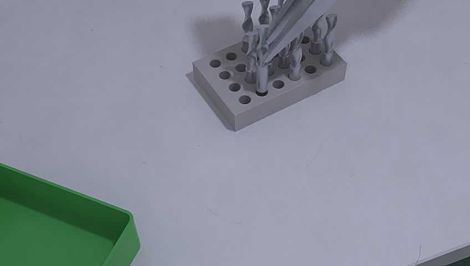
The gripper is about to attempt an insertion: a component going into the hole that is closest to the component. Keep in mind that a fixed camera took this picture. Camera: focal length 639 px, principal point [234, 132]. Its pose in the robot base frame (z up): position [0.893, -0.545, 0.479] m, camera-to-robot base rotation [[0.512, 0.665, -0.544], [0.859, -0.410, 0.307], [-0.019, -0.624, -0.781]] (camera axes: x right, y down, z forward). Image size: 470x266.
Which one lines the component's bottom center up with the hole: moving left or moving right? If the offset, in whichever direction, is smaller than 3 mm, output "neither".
neither
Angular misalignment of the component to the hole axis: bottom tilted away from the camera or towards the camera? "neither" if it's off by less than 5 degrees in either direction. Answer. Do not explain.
neither
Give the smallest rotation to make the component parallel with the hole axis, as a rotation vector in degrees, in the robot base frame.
[0, 0, 0]
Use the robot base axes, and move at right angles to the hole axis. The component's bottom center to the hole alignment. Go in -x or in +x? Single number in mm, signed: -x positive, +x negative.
0.0
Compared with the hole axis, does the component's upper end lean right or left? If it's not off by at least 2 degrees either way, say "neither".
neither
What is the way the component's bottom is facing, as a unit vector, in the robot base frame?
[0.00, 0.01, -1.00]
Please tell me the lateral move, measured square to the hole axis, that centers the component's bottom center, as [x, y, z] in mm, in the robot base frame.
[0.0, -0.1, 0.0]
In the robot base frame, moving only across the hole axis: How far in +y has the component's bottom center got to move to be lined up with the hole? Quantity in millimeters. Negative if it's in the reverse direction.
-0.1
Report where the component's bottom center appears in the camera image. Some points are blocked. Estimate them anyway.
[261, 89]
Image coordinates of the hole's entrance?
[261, 91]
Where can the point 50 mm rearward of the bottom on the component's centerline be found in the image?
[262, 51]
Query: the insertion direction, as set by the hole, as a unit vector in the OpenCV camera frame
[0.02, 0.62, 0.78]
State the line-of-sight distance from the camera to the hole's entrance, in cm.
61.5 cm
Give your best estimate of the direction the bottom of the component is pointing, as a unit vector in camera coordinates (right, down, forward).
[0.02, 0.62, 0.78]
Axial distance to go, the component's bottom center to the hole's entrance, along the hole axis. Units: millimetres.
3.2 mm
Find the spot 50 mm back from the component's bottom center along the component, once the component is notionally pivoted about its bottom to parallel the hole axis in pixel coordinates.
[262, 51]
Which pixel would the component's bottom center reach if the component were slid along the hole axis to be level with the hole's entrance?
[261, 91]
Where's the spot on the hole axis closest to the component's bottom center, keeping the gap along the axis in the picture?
[261, 89]
